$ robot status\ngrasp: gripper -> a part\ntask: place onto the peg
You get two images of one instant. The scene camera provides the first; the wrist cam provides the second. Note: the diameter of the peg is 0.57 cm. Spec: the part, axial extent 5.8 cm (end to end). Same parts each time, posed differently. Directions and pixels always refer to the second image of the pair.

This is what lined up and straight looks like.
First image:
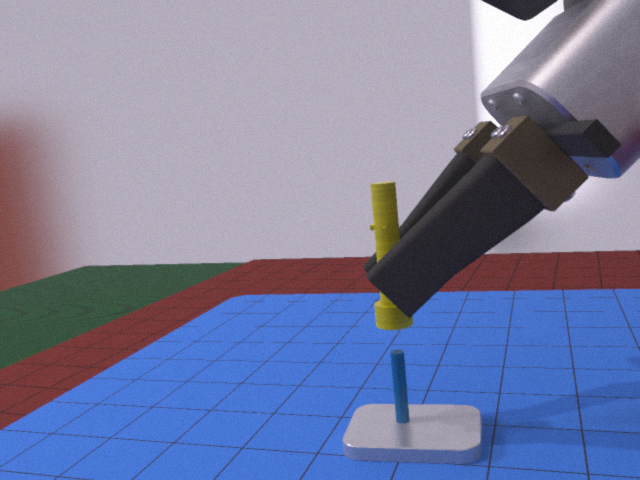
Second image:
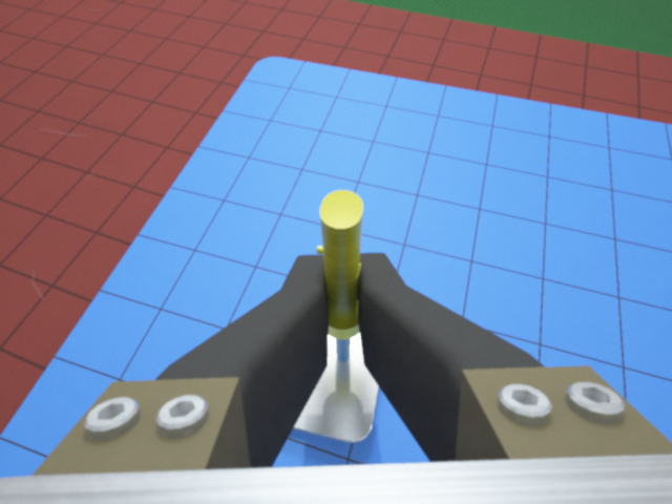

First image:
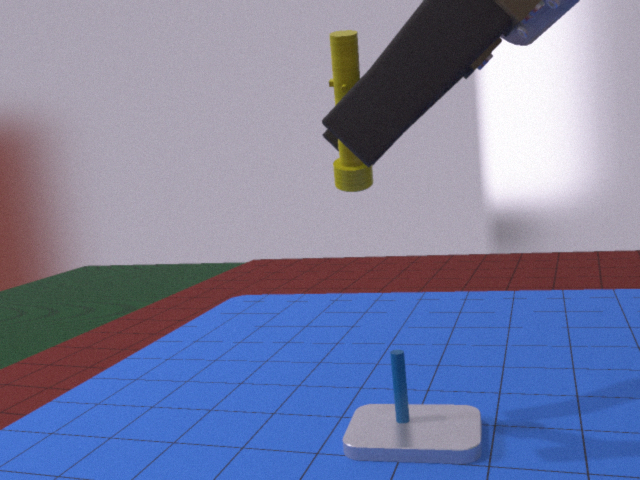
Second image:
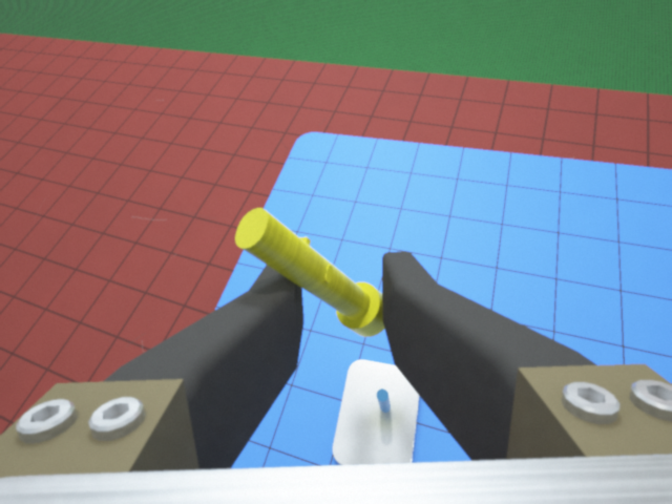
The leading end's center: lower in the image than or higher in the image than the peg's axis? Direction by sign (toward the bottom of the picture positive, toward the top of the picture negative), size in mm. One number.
-11.2
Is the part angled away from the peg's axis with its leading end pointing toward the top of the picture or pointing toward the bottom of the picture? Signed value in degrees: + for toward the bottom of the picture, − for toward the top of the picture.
-1

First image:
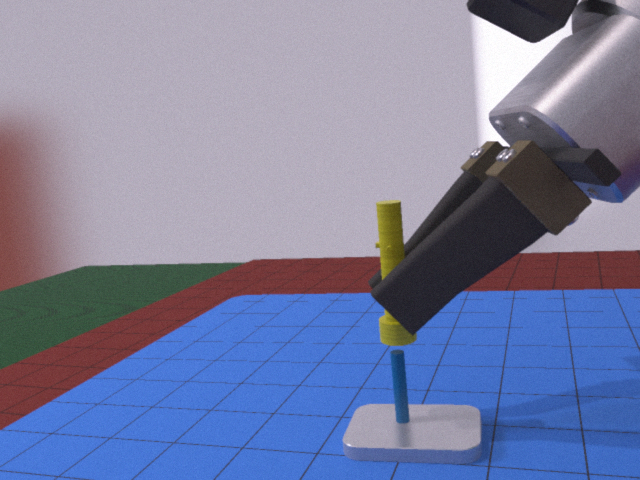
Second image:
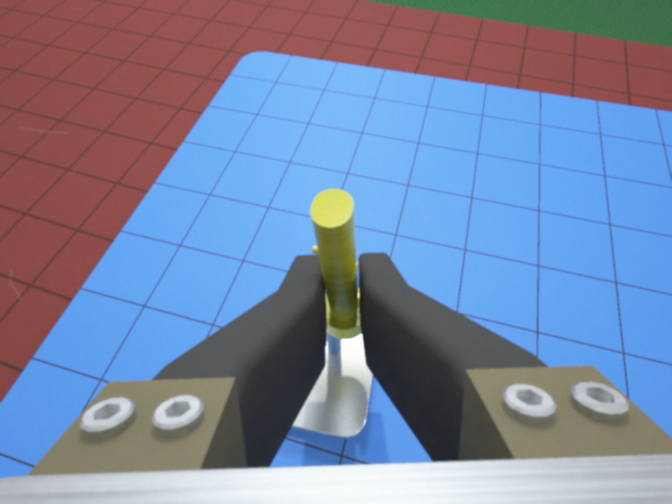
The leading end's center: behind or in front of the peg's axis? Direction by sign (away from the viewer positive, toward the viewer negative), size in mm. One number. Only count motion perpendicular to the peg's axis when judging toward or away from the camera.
-1.4
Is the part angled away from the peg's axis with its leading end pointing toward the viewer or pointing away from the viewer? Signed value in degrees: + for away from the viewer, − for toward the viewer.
0

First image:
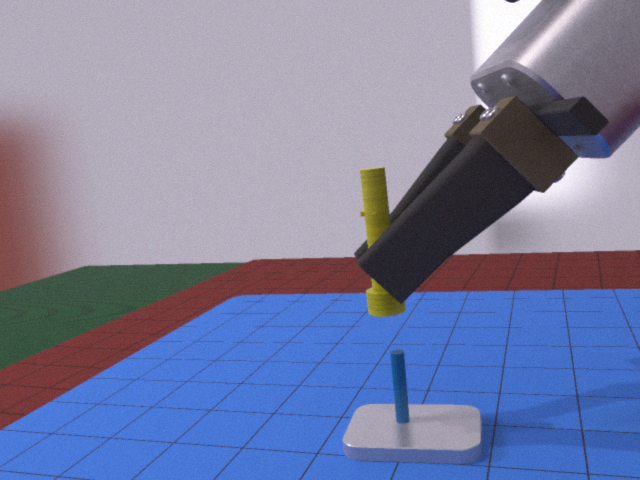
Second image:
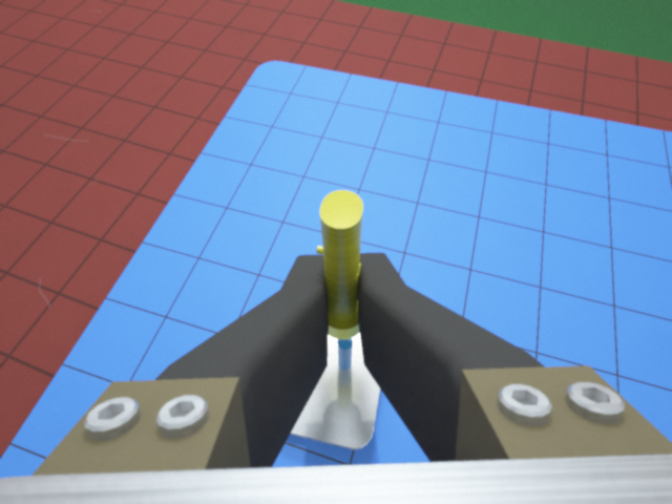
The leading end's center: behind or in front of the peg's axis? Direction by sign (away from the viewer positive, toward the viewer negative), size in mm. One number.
2.6
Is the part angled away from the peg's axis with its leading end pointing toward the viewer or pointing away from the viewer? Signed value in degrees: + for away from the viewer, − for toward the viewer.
-1
